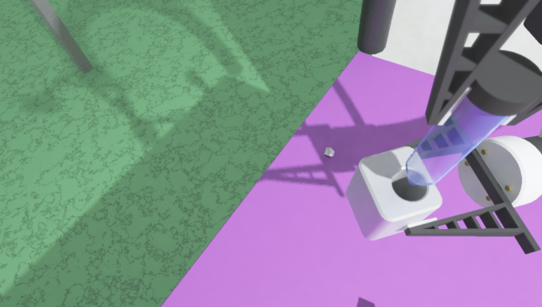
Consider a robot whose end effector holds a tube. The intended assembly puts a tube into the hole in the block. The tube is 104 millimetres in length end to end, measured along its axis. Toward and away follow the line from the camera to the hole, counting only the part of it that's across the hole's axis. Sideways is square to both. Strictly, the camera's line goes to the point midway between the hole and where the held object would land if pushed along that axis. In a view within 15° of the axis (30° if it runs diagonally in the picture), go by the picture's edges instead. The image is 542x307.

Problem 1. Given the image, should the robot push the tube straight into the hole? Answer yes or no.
Yes. It's lined up and straight, so slide it straight in.
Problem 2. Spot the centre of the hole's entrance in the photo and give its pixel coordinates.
[409, 184]
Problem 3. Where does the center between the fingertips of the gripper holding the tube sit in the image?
[469, 119]
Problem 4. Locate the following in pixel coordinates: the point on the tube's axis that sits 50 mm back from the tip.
[446, 143]
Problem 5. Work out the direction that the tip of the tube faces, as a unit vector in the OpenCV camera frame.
[0.02, 0.46, 0.89]
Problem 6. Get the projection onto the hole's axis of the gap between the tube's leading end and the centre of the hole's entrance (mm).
5.2 mm
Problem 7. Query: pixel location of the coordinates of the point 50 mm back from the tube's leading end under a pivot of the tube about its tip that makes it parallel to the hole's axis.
[446, 143]
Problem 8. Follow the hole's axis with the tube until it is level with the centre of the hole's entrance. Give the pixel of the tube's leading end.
[409, 184]
